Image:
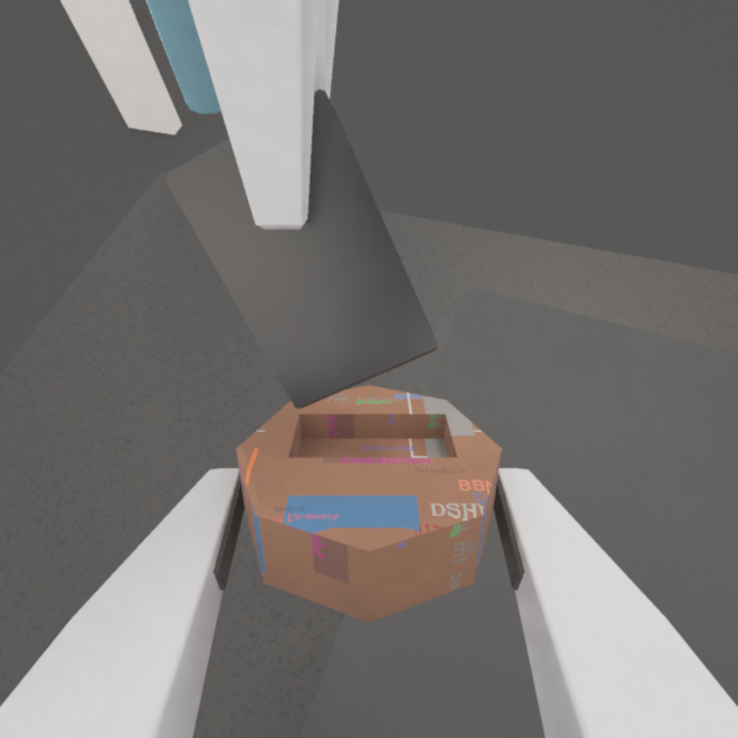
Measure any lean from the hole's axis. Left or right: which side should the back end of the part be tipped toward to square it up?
Right
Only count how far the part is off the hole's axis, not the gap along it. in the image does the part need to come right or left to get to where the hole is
right
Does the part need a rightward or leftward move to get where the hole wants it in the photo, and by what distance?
Rightward, 1.2 mm
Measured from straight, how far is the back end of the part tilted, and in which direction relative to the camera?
6.0°, away from the camera
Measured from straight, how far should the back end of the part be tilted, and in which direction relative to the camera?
6.0°, toward the camera
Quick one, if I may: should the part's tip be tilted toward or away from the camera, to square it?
Away
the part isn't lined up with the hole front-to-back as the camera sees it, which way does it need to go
back, away from the camera
